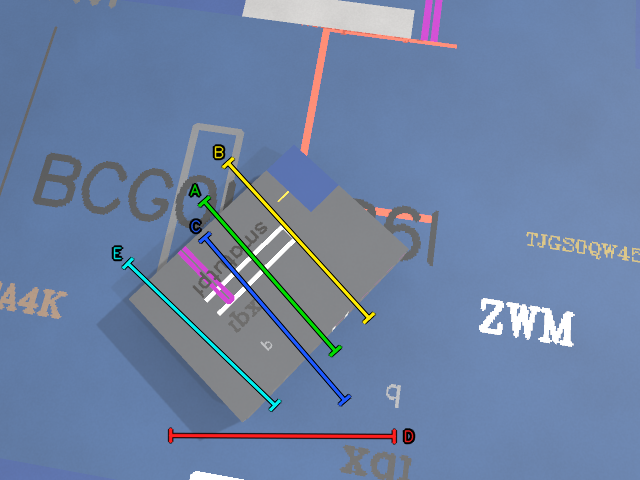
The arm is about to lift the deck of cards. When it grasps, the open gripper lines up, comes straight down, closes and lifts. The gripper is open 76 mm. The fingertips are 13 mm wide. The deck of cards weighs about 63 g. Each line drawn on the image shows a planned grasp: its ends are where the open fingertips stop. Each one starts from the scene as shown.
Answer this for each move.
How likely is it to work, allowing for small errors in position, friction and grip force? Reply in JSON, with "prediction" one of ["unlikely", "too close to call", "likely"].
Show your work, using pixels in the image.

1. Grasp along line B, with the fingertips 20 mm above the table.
Open fingertips: (228, 162) and (368, 317)
Way in: clear.
Between the pads: nothing. They close 3 mm short of it.
Answer: {"prediction": "unlikely"}

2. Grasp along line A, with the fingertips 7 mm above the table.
Open fingertips: (204, 201) and (335, 351)
Way in: clear.
The fingers overlap it by 9 mm from their tips.
Width at the pads: 58 mm
Once gripped, the pads press on it head-on.
Weight: about 63 g
Center of mass: (272, 277), 0 mm horizontally from the middle of where it's gripped
The pads can hold that.
Answer: {"prediction": "likely"}

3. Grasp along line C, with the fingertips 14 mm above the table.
Open fingertips: (204, 237) and (344, 400)
Way in: a finger hits the deck of cards at (190, 246).
Answer: {"prediction": "unlikely"}
